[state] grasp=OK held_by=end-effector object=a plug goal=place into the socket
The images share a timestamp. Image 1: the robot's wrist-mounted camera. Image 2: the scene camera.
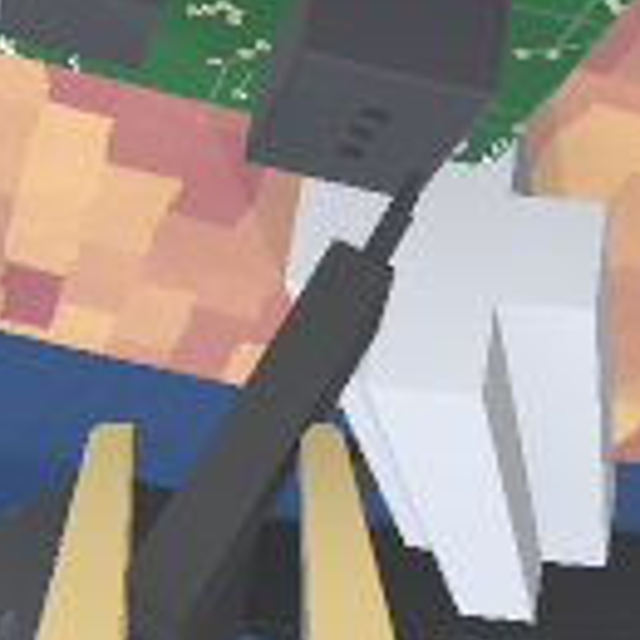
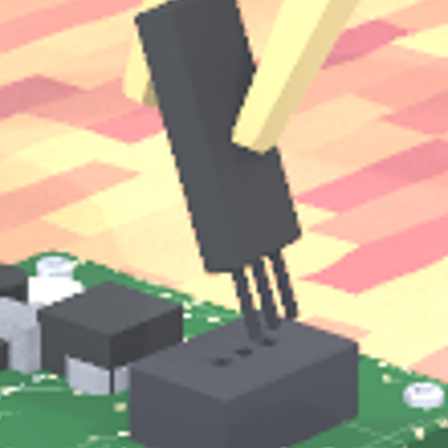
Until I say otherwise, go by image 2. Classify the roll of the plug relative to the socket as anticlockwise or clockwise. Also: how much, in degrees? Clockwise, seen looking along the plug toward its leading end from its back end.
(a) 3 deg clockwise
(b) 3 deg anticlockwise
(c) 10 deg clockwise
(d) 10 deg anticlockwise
d
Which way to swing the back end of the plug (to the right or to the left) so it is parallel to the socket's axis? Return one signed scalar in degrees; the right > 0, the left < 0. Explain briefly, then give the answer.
Leading end at [275, 328]
30 mm back along its center line: [194, 38]
If it were straight, that would be at [277, 42]
The difference has a component of 83.7 px to the left
At about 10.18 px/mm, that's 83.7 / 10.18 = 8.2 mm
Its back end leans asin(8.2 / 30) = 16° that way, so its leading end points to the right
Final answer: +16
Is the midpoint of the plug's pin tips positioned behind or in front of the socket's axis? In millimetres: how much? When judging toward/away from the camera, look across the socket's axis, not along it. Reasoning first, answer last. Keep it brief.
Image 2: leading end at [275, 328], socket at [244, 351]
Image 1: leading end at [411, 195], socket at [362, 134]
Let g be the gap along the axis, d the offset away from image 2's camera, and s the offset to the right in image 2
s ≈ 3.1 mm
In image 2 it looks 2.3 mm out along the axis: 0.92 g + 0.38 d = 2.3
In image 1 it looks 3.6 mm out along the axis: 0.92 g - 0.34 d - 0.2 s = 3.6
Solving: g = 3.6 mm, d = -2.7 mm
Final answer: 2.7 mm in front
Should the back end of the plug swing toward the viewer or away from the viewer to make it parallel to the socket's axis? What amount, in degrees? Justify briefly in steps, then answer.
If it were straight, the plug would be seen about 68° from end-on
It's seen about 80° from end-on
Its back end leans 80 - 68 = 12° away from the viewer, so its leading end points toward the viewer
Final answer: 12 deg toward
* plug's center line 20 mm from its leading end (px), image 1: [263, 440]
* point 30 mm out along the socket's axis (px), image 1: [286, 561]
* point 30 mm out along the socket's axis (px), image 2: [246, 67]
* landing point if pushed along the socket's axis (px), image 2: [274, 361]
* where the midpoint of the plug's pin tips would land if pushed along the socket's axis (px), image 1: [418, 147]
